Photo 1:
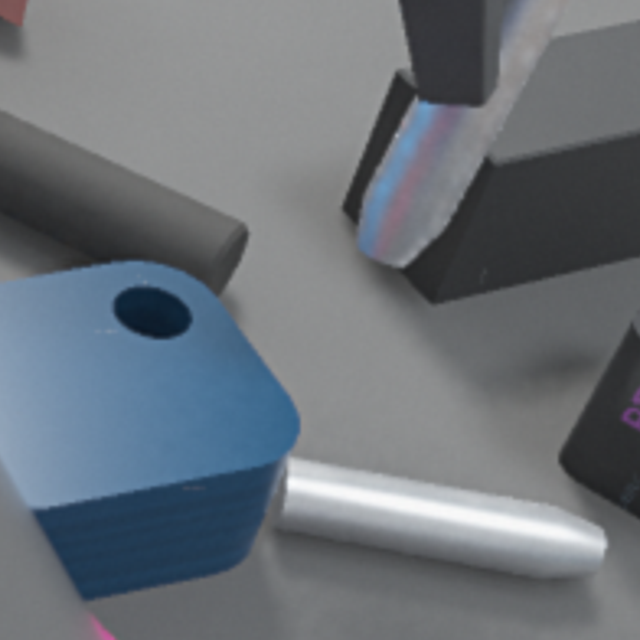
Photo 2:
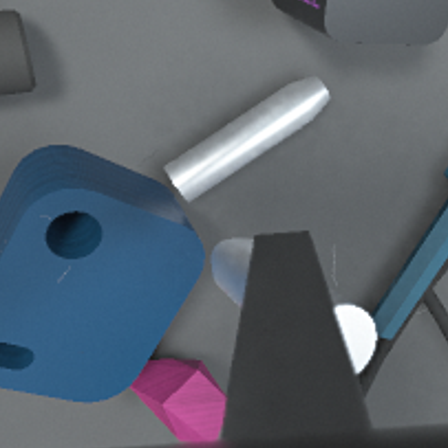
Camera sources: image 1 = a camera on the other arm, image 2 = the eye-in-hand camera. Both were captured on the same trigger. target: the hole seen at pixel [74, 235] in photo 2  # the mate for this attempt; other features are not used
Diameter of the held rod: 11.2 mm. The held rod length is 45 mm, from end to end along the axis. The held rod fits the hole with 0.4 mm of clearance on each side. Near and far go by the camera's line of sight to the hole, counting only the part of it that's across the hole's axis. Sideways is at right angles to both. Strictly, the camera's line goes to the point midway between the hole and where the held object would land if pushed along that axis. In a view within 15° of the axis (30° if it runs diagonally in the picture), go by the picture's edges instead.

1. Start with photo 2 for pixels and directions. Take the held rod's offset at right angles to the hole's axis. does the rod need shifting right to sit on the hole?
no
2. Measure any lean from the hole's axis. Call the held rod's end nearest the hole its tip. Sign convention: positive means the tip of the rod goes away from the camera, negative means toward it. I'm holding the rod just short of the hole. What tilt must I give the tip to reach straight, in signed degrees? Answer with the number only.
-15
